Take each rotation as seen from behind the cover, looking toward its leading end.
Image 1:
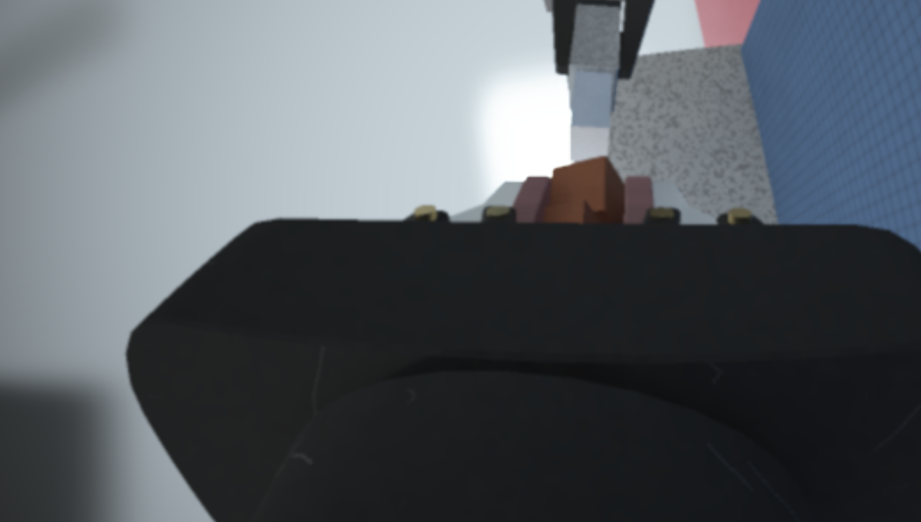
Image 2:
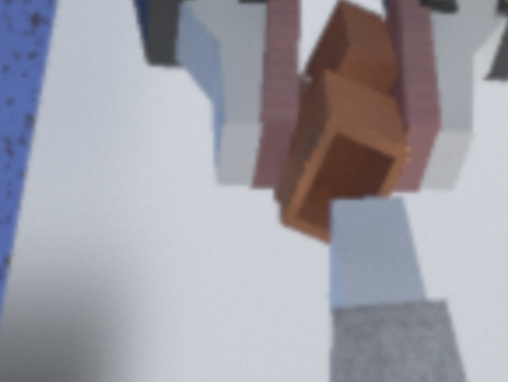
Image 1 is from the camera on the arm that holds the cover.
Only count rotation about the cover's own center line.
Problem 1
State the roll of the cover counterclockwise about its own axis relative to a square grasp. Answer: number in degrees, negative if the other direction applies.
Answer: +21
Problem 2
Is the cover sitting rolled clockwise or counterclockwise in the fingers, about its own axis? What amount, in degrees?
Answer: 21° counterclockwise
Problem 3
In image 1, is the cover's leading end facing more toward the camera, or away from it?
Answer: away
